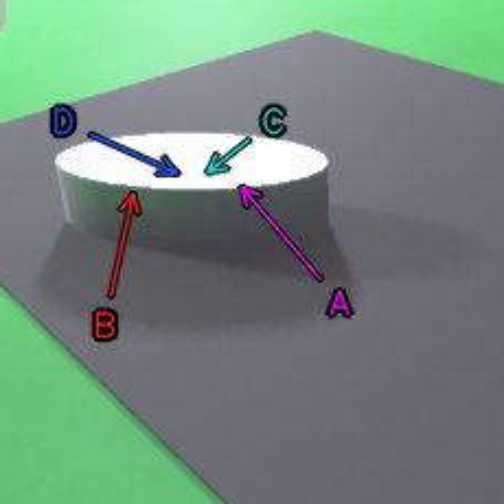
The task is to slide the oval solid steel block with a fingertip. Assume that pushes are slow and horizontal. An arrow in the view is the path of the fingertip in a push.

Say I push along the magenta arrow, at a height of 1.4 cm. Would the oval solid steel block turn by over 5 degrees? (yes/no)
yes
